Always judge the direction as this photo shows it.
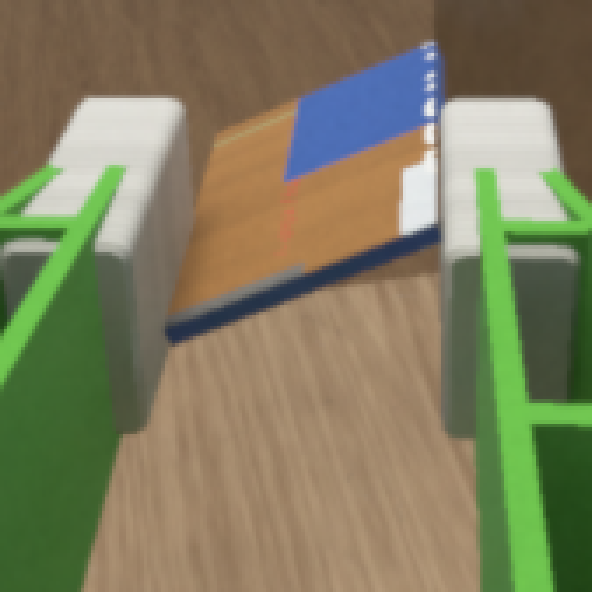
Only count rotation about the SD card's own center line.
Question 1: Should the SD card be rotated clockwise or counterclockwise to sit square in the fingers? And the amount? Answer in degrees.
25 degrees clockwise
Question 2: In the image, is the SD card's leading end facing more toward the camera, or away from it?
Away
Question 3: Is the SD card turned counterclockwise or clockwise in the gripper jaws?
Counterclockwise
